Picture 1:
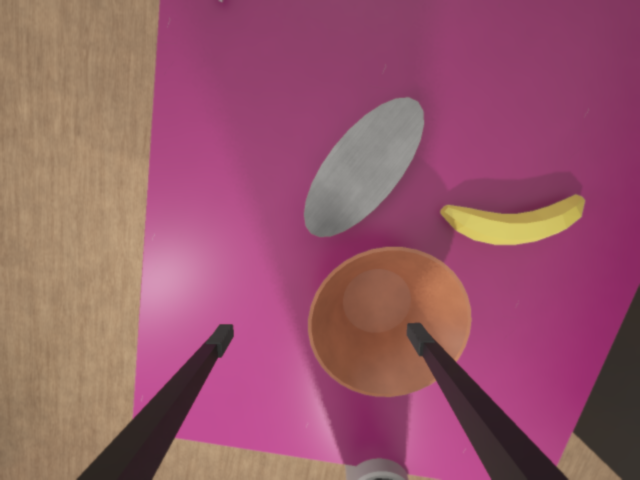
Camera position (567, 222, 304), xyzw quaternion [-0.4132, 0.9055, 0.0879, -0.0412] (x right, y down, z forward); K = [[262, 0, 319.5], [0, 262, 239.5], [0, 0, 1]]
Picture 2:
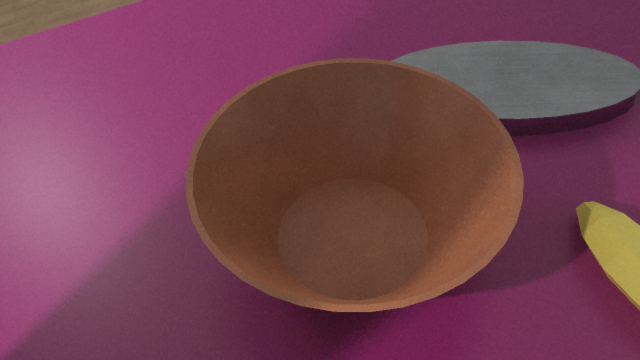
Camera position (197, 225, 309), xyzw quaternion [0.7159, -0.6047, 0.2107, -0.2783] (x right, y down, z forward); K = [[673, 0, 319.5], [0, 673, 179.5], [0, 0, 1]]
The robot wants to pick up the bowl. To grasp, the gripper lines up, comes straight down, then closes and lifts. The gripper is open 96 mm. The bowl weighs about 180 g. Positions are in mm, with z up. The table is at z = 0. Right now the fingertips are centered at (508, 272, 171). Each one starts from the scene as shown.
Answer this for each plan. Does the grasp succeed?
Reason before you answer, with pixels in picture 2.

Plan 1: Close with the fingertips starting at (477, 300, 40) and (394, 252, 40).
Open fingertips: (295, 107) and (356, 230)
Their height above the table: 40 mm
Way in: a finger hits the bowl at (284, 75).
Answer: No.

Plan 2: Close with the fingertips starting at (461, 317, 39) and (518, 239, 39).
Open fingertips: (261, 124) and (407, 73)
Their height above the table: 39 mm
Way in: a finger hits the bowl at (243, 94).
Answer: No.
